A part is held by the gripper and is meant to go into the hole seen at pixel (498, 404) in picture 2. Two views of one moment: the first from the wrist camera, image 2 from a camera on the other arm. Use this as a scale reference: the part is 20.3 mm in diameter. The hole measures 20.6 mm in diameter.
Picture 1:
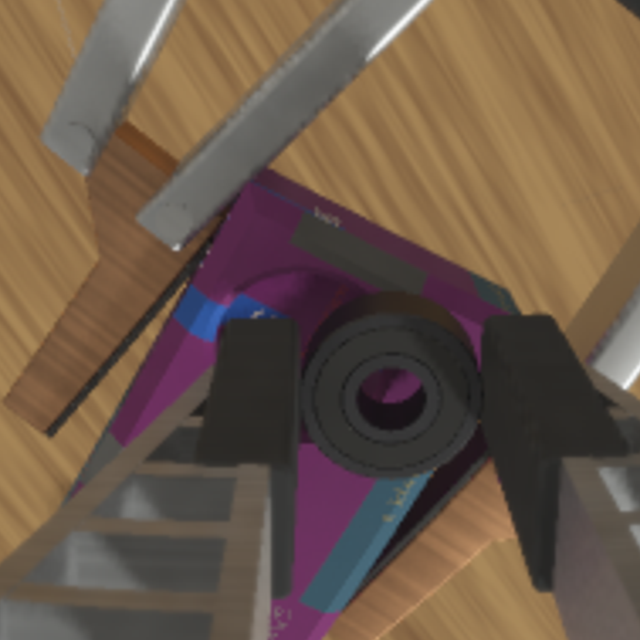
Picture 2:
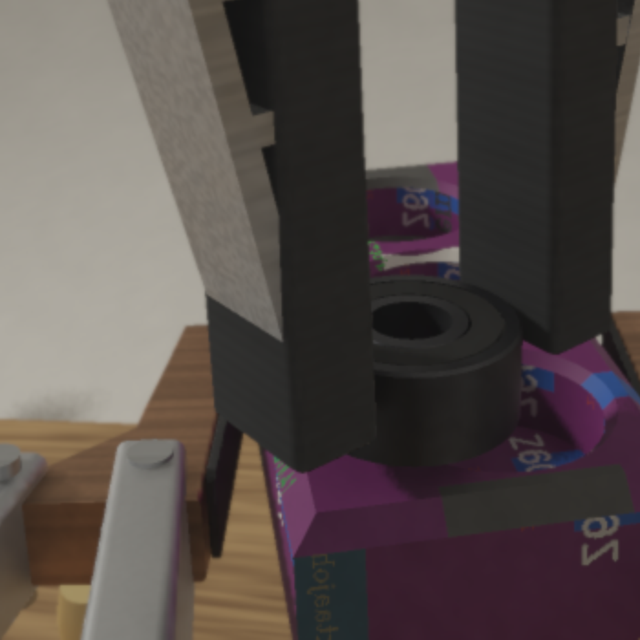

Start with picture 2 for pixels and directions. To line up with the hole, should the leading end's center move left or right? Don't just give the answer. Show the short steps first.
Leading end at [409, 405], hole at [498, 404]
Gap along the axis ≈ 3.7 mm
Pushed straight in, it lands at [410, 440]
Its miss has a component of 87.7 px left
Scale that way ≈ 10.49 px/mm
Offset = 87.7 / 10.49 = 8.4 mm
Answer: right
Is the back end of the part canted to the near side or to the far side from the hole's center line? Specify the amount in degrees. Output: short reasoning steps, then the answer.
Leading end at [409, 405]
10 mm back along its center line: [410, 307]
If it were straight, that would be at [407, 308]
The difference has a component of 1.2 px to the far side
At about 5.1 px/mm, that's 1.2 / 5.1 = 0.2 mm
Its back end leans asin(0.2 / 10) = 1° that way, so its leading end points to the near side
Answer: far side, 1°
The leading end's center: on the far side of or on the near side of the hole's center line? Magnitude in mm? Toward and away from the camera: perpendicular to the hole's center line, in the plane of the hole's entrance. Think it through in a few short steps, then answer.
Picture 2: leading end at [409, 405], hole at [498, 404]
Picture 1: leading end at [390, 372], hole at [299, 357]
Let g be the gap along the axis, d the offset away from picture 2's camera, and s the offset to the right in picture 2
s ≈ -8.4 mm
In picture 2 it looks -0.4 mm out along the axis: 0.86 g + 0.52 d + 0.02 s = -0.4
In picture 1 it looks 10.6 mm across the axis (right is positive): -0.63 d - 0.78 s = 10.6
Solving: g = 3.6 mm, d = -6.4 mm
Answer: near side, 6.4 mm
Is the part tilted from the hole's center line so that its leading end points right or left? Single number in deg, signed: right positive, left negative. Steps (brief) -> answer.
Leading end at [409, 405]
10 mm back along its center line: [410, 307]
If it were straight, that would be at [407, 308]
The difference has a component of 3.0 px right
At about 11.05 px/mm, that's 3.0 / 11.05 = 0.3 mm
Its back end leans asin(0.3 / 10) = 2° that way, so its leading end points left
Answer: -2
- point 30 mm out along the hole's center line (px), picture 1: [293, 457]
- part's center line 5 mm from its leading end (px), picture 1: [390, 387]
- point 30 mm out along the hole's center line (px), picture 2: [497, 113]
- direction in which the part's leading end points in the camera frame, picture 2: [0.01, 0.96, 0.28]
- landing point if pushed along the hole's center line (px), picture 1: [388, 362]
